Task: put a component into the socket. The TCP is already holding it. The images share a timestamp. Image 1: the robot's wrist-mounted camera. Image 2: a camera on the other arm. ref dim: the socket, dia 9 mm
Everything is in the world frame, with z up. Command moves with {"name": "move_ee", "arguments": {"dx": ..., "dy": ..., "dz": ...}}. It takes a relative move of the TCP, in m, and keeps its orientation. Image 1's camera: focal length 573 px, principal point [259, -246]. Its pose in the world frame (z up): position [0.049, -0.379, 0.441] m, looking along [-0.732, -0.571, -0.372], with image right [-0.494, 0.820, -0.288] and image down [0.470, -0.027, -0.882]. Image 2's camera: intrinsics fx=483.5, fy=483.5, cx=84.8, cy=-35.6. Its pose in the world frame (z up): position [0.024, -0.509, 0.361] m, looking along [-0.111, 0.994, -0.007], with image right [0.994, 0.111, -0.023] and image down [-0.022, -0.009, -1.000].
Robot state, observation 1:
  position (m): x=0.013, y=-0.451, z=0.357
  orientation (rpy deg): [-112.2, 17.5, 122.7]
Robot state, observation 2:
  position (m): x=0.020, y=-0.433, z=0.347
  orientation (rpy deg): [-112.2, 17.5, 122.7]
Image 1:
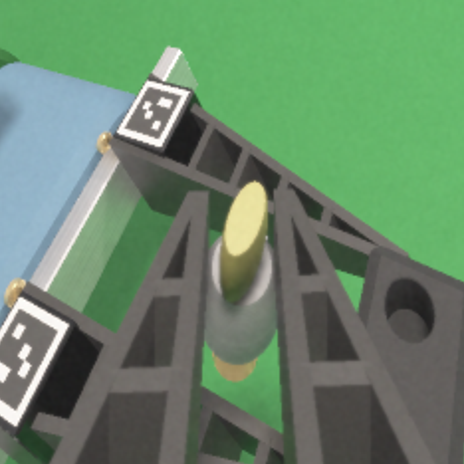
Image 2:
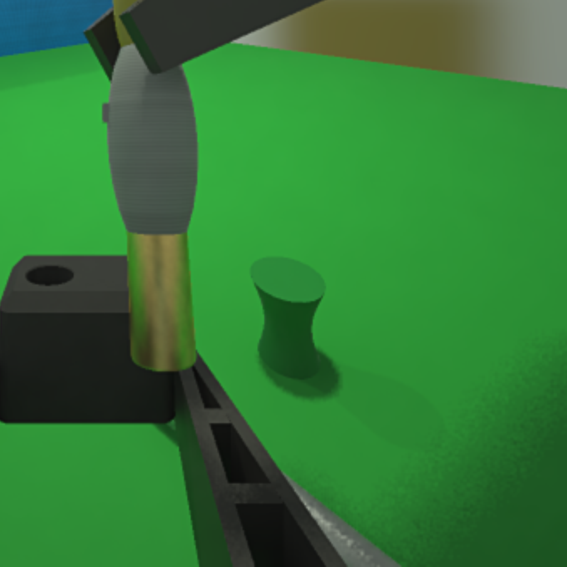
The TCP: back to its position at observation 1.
{"name": "move_ee", "arguments": {"dx": -0.007, "dy": -0.018, "dz": 0.010}}
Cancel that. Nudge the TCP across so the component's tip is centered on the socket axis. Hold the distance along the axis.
{"name": "move_ee", "arguments": {"dx": -0.020, "dy": 0.025, "dz": -0.005}}
